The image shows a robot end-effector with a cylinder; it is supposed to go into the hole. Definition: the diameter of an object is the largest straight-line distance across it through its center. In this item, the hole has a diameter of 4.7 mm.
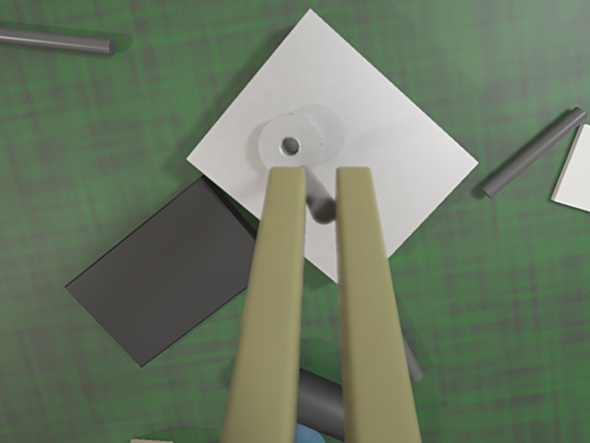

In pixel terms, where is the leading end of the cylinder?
(303, 174)
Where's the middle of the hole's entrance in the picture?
(290, 146)
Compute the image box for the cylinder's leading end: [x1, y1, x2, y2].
[294, 164, 313, 183]
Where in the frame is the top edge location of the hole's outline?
(289, 137)
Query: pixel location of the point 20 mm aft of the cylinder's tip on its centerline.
(313, 191)
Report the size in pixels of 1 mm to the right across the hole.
4.0
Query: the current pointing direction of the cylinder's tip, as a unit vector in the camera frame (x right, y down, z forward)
[-0.13, -0.17, 0.98]
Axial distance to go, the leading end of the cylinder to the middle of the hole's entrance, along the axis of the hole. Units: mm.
Unclear when looking along the axis: probably 2 to 14 mm. A look from the side would help.
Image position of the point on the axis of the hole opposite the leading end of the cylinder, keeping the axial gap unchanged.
(288, 150)
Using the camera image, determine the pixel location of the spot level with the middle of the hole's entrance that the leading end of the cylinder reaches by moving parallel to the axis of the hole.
(304, 169)
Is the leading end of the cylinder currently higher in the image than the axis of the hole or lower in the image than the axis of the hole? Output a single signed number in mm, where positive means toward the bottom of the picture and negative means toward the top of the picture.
6
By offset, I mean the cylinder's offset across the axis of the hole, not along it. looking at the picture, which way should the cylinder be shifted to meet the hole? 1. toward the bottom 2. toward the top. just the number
2
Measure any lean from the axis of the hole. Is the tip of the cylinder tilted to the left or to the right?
The tip is tilted to the left.
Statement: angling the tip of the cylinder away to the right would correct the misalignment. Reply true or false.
true
